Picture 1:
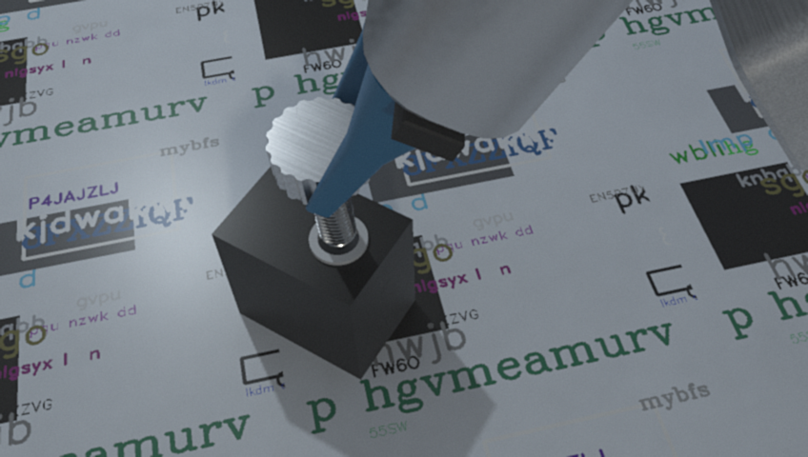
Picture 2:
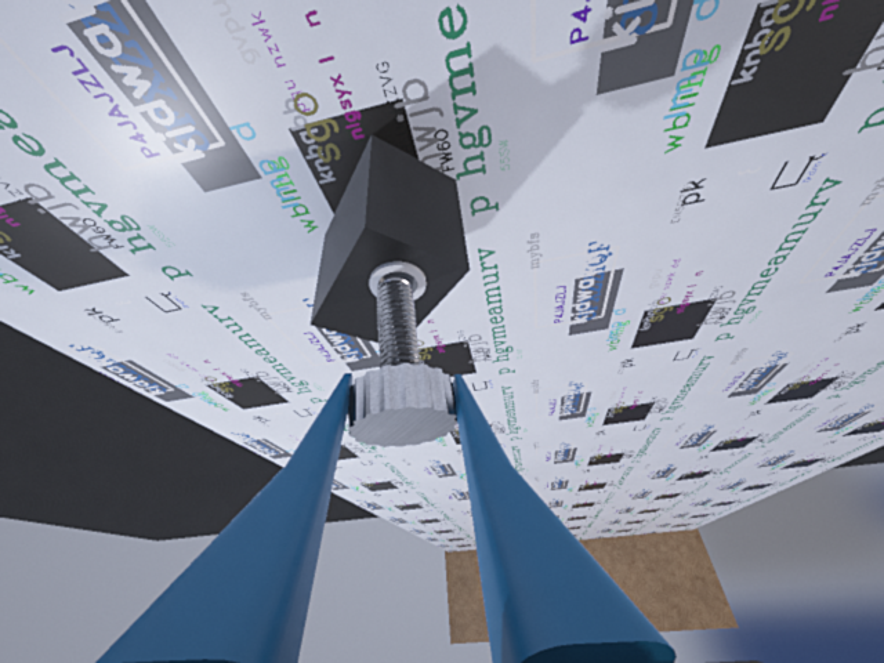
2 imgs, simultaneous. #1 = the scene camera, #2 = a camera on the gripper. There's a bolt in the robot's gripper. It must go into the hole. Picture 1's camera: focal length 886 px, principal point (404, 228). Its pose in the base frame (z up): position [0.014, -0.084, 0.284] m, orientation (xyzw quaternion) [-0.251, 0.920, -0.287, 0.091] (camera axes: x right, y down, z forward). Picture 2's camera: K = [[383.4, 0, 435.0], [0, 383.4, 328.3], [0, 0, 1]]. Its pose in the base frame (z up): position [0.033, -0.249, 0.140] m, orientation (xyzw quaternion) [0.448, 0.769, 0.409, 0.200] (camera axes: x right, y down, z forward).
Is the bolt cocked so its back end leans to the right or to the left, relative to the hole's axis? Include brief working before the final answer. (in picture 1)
Tip at (338, 231)
30 mm back along its center line: (326, 177)
If it were straight, that would be at (329, 172)
The difference has a component of 3.4 px to the left
At about 3.49 px/mm, that's 3.4 / 3.49 = 1.0 mm
Its back end leans asin(1.0 / 30) = 2° that way, so its tip points to the right
Answer: left

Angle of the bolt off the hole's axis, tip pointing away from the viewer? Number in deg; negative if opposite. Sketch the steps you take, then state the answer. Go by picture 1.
Tip at (338, 231)
30 mm back along its center line: (326, 177)
If it were straight, that would be at (329, 172)
The difference has a component of 4.0 px toward the viewer
At about 2.71 px/mm, that's 4.0 / 2.71 = 1.5 mm
Its back end leans asin(1.5 / 30) = 3° that way, so its tip points away from the viewer
Answer: +3
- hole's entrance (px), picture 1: (338, 237)
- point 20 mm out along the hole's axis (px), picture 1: (332, 199)
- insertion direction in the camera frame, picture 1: [0.02, 0.57, 0.82]
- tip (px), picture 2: (394, 289)
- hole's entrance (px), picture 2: (397, 285)
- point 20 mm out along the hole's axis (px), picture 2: (398, 334)
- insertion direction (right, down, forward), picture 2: [-0.06, -0.81, 0.58]
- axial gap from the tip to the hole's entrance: 1.7 mm
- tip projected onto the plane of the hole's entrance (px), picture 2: (394, 285)
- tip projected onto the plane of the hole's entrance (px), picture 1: (338, 234)

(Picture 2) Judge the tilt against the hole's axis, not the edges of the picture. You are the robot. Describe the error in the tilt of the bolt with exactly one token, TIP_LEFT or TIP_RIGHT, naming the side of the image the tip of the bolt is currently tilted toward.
TIP_LEFT

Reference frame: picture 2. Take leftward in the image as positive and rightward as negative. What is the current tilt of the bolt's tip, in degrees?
3°
